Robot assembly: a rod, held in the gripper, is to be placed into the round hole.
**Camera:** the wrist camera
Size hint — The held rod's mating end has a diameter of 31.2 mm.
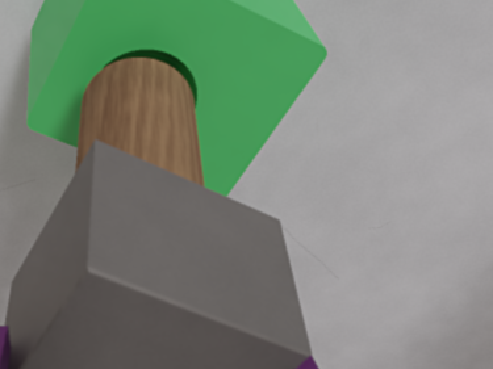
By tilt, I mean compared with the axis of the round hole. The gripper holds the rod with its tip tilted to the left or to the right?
The tip is tilted to the right.
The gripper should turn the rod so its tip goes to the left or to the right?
So the tip goes to the left.
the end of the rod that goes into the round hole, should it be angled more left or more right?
left
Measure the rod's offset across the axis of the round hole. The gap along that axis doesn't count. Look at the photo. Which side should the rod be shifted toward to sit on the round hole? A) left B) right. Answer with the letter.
B
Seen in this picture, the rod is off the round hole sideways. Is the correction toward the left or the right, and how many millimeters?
Toward the right, 2 mm
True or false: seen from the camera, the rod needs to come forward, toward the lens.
False
